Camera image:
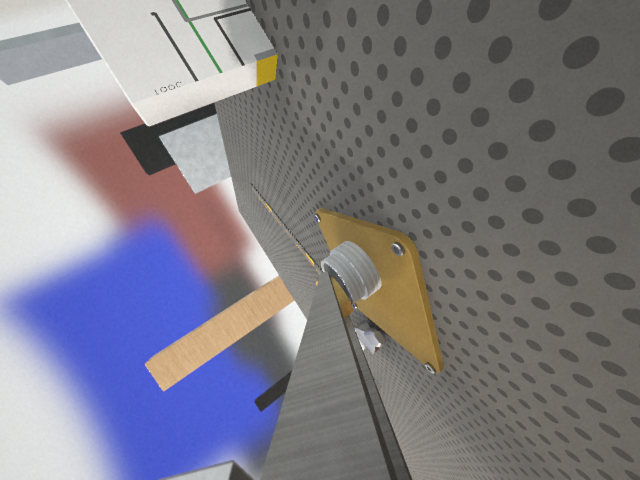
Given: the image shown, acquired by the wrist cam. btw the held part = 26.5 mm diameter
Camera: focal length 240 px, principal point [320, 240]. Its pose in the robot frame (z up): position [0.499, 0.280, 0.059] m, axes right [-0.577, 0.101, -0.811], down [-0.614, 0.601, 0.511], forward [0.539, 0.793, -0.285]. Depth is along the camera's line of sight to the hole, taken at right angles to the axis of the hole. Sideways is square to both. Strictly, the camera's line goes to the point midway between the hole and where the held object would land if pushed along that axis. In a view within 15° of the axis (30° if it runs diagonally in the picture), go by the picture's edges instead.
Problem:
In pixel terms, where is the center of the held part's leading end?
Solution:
[339, 293]
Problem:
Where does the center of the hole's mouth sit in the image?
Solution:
[335, 283]
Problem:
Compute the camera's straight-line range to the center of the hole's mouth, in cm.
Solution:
14.5 cm
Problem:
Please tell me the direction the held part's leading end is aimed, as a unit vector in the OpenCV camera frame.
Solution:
[0.83, -0.50, 0.26]
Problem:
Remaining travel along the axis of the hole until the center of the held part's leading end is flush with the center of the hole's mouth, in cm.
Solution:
0.14 cm
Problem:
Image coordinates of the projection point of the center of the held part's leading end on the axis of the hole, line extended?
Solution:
[334, 284]
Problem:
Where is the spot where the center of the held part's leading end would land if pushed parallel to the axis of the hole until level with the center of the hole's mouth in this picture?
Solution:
[340, 291]
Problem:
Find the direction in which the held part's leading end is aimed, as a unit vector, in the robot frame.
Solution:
[-0.03, -0.01, -1.00]
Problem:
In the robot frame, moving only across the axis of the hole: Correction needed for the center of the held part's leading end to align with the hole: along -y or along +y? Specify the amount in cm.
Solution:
-y, 0.44 cm
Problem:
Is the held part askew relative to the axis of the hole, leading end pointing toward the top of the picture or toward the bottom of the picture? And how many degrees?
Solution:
Down, 1°
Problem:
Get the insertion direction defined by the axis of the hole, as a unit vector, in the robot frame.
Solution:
[0.00, 0.00, -1.00]
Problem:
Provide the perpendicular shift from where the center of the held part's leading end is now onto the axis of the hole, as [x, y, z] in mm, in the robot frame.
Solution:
[4.5, -4.4, 0.0]
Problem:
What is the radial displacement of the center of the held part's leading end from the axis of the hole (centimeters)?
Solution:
0.63 cm
